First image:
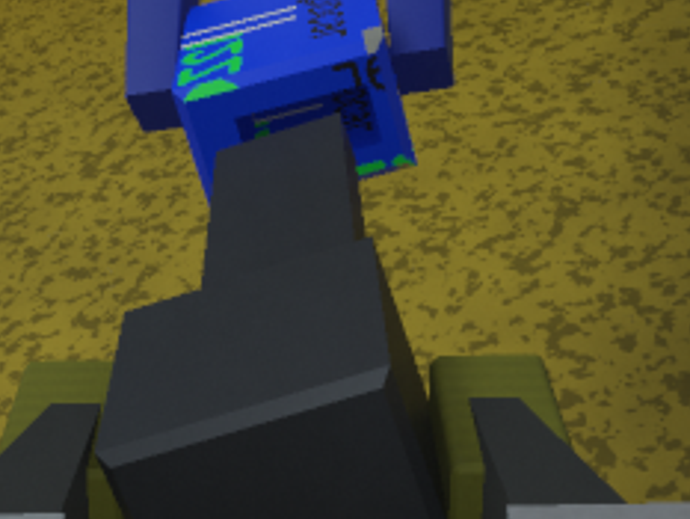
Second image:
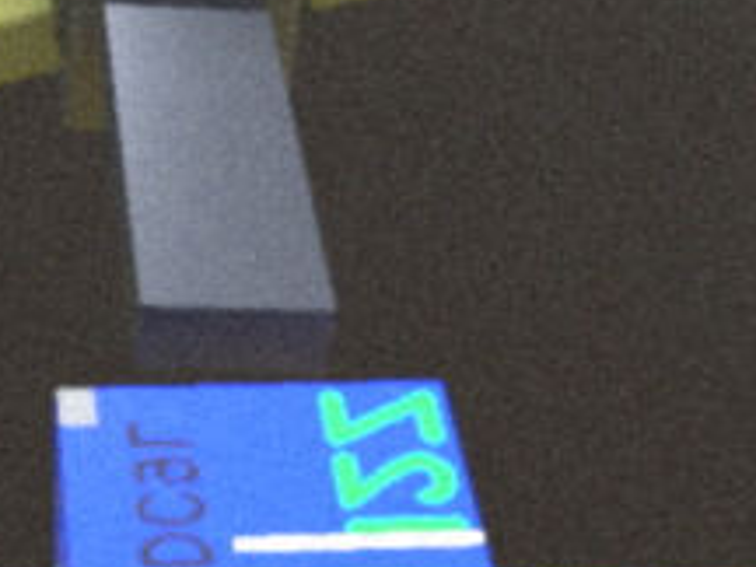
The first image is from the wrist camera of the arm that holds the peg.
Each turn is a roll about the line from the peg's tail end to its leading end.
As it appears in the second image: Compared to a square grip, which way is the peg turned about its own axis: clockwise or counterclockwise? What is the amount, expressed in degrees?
Clockwise, 18°
